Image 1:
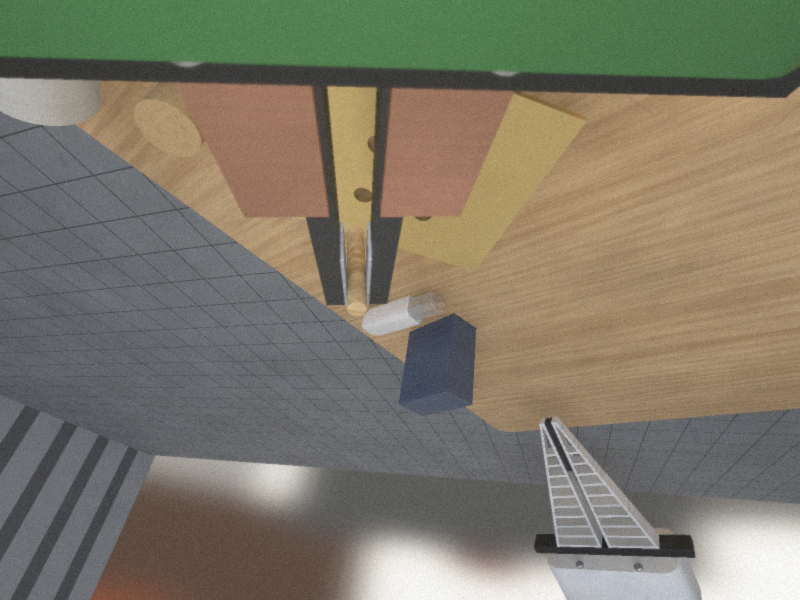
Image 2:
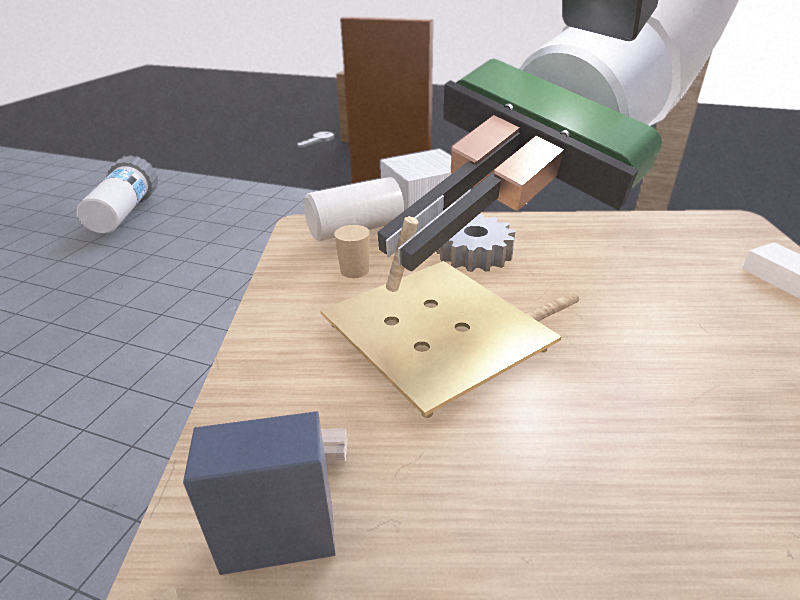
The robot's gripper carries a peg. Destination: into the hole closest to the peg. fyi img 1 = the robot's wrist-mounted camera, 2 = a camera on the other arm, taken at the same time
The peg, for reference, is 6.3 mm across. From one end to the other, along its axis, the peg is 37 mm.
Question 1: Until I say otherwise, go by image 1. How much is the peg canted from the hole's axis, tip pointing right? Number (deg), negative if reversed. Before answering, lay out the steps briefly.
Tip at (355, 232)
30 mm back along its center line: (356, 292)
If it were straight, that would be at (337, 299)
The difference has a component of 17.0 px right
At about 3.12 px/mm, that's 17.0 / 3.12 = 5.4 mm
Its back end leans asin(5.4 / 30) = 10° that way, so its tip points left
Answer: -10

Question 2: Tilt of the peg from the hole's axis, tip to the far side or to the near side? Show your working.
If it were straight, the peg would be seen about 49° from end-on
It's seen about 39° from end-on
Its back end leans 49 - 39 = 10° to the near side, so its tip points to the far side
Answer: Far side
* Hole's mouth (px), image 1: (363, 195)
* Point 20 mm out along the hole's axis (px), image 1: (352, 232)
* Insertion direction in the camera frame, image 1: [0.14, -0.82, 0.56]
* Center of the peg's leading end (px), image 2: (391, 288)
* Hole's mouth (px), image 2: (391, 320)
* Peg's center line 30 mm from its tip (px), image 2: (407, 234)
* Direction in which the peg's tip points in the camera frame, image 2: [-0.24, 0.78, 0.59]
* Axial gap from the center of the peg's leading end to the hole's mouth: 19.7 mm
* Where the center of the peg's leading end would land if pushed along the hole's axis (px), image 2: (392, 321)
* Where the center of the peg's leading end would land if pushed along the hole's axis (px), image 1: (365, 195)
